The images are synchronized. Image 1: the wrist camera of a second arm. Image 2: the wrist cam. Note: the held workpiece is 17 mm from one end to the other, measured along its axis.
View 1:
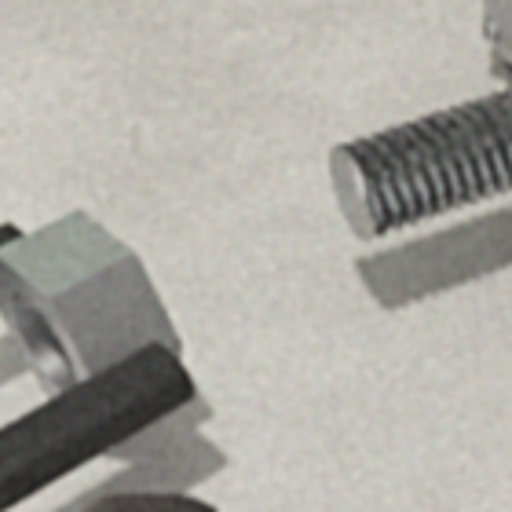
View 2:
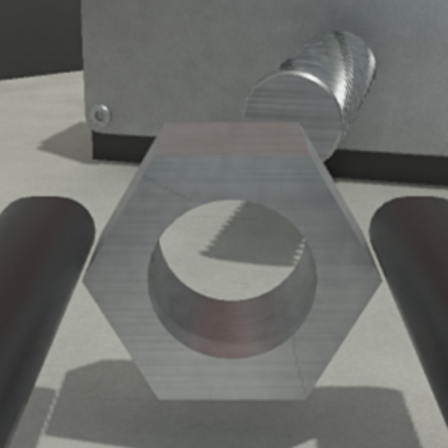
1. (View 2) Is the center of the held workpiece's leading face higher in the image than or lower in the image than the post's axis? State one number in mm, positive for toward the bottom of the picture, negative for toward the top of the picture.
6.2
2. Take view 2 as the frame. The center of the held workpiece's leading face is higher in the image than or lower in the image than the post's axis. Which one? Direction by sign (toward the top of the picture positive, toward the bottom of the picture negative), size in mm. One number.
-6.2
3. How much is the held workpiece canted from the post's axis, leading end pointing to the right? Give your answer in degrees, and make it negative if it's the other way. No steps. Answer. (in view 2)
-15
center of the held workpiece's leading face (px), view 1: (128, 300)
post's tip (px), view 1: (347, 195)
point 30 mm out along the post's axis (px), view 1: (194, 248)
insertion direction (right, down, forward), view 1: [0.87, -0.34, 0.36]
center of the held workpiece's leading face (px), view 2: (232, 231)
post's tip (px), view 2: (291, 121)
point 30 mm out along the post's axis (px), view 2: (254, 164)
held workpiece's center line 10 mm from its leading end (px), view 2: (232, 259)
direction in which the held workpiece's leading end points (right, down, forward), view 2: [0.00, -0.20, 0.98]
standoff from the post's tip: 43.6 mm
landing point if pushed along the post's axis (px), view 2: (290, 153)
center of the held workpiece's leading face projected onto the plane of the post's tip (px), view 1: (352, 221)
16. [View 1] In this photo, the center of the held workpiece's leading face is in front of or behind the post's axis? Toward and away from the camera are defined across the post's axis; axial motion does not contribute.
behind
